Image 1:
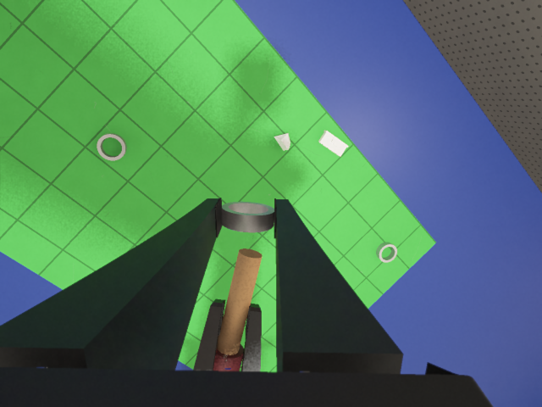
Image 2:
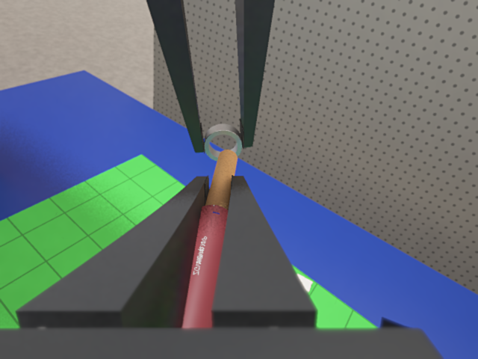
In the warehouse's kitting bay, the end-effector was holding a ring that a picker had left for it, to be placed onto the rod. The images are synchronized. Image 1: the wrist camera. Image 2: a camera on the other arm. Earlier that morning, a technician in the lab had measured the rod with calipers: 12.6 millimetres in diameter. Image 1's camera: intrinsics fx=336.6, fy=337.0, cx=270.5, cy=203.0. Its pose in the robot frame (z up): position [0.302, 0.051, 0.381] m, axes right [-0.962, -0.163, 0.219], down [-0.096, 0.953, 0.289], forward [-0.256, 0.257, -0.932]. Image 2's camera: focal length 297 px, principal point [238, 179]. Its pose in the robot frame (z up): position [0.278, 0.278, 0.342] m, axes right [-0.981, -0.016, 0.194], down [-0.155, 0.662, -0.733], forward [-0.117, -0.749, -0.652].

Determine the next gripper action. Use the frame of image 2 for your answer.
Tilt the ring's back end 9° to the right, pivoting on its leading end. Move the ring 4.8 mm to the right. Then slide it straight on.
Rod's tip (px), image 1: [250, 253]
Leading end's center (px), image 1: [247, 224]
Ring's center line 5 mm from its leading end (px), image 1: [247, 214]
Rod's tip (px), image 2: [227, 157]
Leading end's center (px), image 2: [223, 146]
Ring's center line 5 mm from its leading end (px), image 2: [223, 143]
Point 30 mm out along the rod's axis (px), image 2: [232, 135]
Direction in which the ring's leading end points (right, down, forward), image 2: [0.06, 0.64, -0.77]
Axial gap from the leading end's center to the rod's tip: 14.7 mm
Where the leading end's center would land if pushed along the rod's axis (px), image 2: [220, 158]
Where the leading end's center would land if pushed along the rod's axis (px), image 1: [241, 250]
